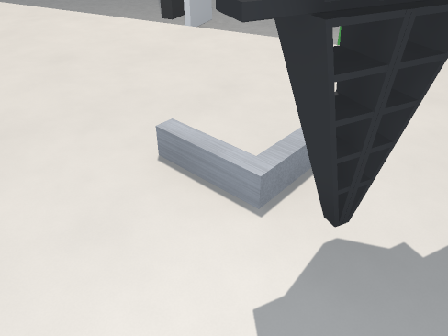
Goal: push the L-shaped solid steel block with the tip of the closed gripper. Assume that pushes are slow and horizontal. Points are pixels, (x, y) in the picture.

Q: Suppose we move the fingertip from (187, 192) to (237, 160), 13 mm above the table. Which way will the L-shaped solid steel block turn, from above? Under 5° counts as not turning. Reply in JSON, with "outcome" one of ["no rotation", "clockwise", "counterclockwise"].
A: {"outcome": "no rotation"}
